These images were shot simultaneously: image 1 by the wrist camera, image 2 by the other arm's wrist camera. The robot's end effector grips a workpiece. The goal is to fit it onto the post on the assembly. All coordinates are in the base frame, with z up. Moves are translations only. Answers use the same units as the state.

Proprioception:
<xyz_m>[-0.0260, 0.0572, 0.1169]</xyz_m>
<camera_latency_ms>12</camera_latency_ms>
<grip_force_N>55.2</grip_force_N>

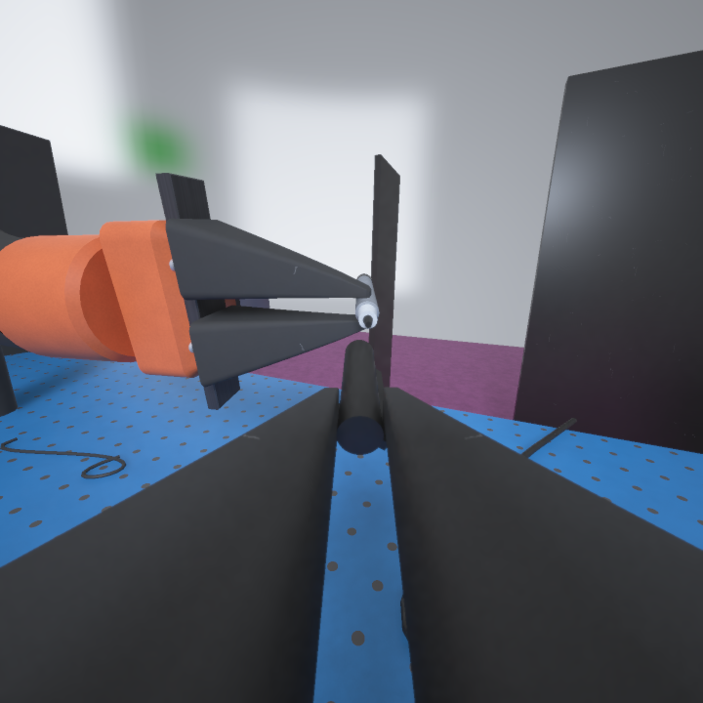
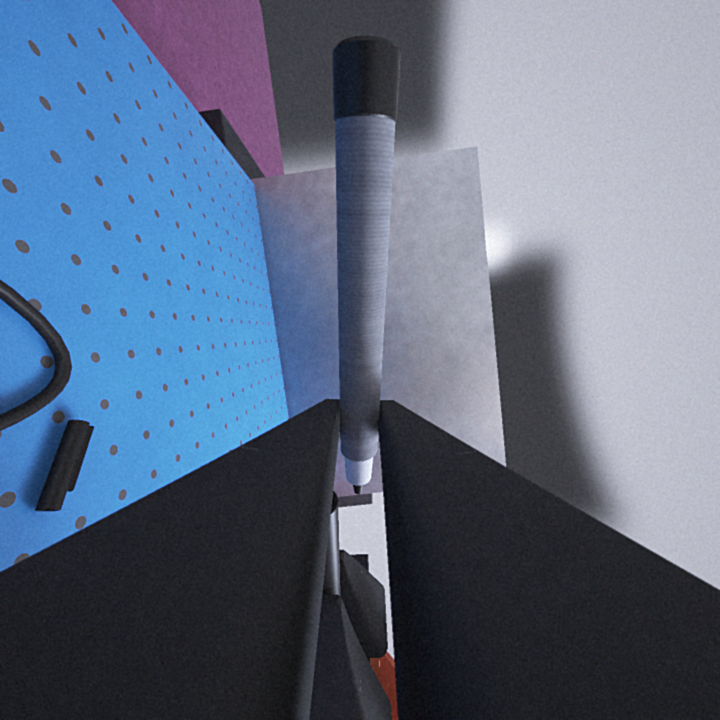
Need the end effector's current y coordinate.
0.0572
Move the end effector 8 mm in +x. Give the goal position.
[-0.0180, 0.0572, 0.1169]
